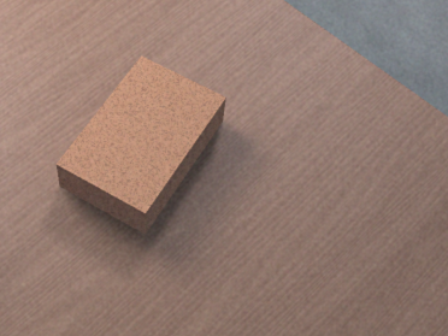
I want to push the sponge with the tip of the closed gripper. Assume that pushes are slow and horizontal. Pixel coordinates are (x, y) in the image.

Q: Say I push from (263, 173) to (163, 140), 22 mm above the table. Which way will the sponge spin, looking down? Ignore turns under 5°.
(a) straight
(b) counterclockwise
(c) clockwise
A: a
